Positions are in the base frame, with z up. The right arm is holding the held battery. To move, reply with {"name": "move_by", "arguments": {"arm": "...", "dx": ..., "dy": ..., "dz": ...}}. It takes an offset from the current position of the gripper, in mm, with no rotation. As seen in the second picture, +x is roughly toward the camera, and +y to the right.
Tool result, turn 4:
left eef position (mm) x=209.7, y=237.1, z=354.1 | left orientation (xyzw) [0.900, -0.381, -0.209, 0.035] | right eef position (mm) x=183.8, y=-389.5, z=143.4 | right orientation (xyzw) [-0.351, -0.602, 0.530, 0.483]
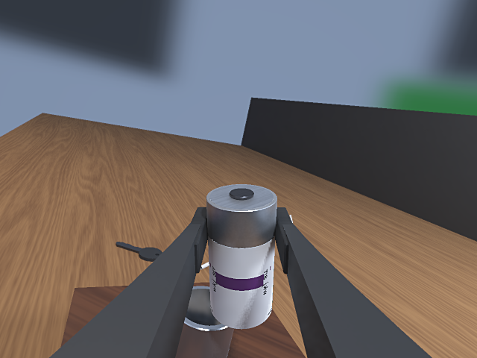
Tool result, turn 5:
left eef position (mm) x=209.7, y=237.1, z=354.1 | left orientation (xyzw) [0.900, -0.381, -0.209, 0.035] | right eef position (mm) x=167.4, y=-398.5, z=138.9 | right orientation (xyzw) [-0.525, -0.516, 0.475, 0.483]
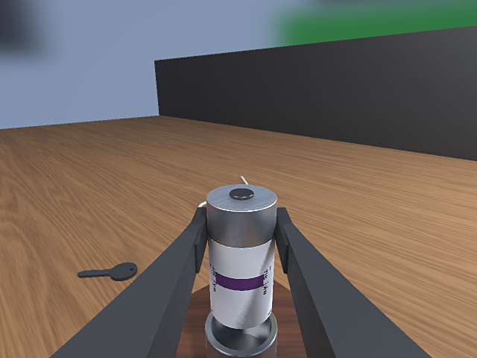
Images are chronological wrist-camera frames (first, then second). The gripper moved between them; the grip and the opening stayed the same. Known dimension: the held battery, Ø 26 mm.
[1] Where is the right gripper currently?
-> x=167.4, y=-398.5, z=138.9

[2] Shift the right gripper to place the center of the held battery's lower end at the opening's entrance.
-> {"name": "move_by", "arguments": {"arm": "right", "dx": 0.0, "dy": 0.0, "dz": -10.2}}

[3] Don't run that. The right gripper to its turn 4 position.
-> {"name": "move_by", "arguments": {"arm": "right", "dx": 16.4, "dy": 9.0, "dz": 4.5}}
